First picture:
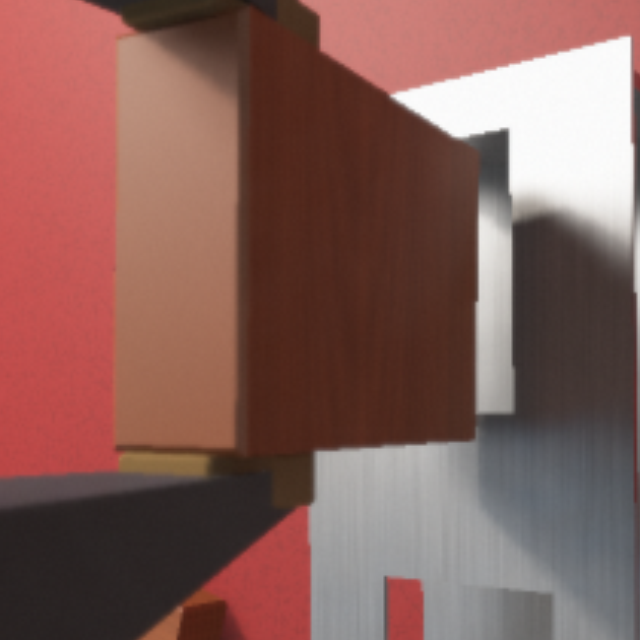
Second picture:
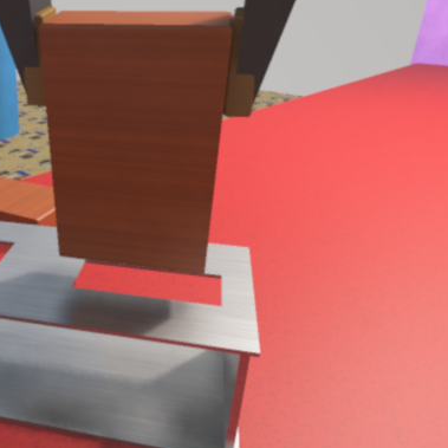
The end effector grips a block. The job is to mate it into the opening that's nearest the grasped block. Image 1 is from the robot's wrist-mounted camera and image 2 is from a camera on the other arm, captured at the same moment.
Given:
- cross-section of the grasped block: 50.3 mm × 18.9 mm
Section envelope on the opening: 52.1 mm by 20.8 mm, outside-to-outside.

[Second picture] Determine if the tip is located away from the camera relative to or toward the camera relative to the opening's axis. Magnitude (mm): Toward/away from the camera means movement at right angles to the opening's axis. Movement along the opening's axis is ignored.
0.8 mm away
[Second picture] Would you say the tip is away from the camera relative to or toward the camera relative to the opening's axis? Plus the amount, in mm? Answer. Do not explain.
0.8 mm away
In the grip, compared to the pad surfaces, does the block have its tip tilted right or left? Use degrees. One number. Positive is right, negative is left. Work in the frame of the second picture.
0
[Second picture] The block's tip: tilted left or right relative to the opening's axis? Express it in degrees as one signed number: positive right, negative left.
1
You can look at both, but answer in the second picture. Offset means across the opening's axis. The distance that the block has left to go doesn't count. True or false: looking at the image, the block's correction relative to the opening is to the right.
True
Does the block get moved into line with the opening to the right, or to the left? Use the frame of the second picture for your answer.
right
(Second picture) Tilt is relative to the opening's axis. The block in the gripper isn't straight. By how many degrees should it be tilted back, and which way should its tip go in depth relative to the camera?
8°, tip toward the camera
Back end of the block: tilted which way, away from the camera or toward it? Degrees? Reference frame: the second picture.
Toward the camera, 8°
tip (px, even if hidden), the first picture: (428, 299)
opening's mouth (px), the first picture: (460, 275)
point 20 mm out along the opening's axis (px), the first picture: (404, 263)
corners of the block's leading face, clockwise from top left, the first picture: (386, 169), (476, 158), (472, 435), (383, 433)
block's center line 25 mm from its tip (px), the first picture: (369, 285)
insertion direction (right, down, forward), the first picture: [0.64, -0.01, 0.76]
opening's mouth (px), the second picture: (147, 281)
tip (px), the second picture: (134, 250)
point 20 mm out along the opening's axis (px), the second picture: (150, 231)
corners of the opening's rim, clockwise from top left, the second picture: (85, 259), (221, 275), (221, 306), (71, 286)
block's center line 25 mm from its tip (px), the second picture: (135, 189)
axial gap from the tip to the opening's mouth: 11.7 mm
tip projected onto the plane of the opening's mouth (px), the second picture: (132, 278)
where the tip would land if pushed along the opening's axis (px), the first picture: (460, 304)
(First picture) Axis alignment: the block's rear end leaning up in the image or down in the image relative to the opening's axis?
up
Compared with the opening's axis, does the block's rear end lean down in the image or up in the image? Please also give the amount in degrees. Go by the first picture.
2° up
